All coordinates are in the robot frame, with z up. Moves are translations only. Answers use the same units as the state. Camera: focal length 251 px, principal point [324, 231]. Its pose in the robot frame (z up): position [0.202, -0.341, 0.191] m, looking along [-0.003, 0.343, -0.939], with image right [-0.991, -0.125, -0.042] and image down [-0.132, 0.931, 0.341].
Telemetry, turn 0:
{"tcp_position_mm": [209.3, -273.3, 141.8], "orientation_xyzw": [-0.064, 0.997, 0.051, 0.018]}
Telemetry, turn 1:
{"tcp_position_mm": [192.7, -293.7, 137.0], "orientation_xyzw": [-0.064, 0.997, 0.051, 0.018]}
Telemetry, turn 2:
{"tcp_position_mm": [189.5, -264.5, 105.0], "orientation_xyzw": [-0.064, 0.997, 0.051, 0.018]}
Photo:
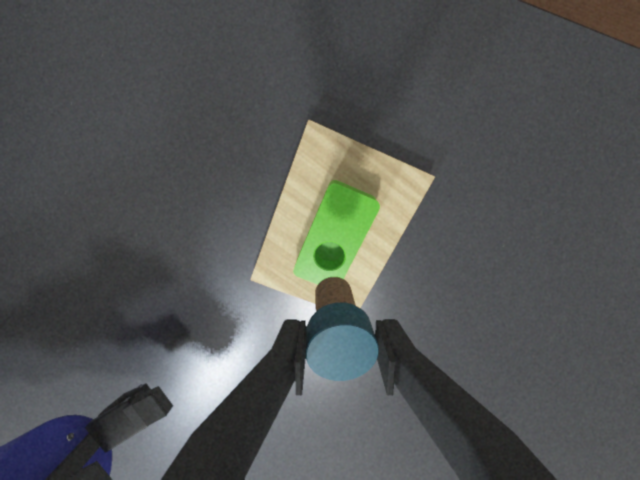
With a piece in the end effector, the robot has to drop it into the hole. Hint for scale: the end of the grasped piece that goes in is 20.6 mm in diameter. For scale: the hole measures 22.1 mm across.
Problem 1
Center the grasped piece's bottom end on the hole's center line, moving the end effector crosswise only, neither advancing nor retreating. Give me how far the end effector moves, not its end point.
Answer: [3.0, -0.8, 0.0]

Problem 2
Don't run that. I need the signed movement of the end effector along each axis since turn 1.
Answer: [-3.2, 29.2, -32.0]
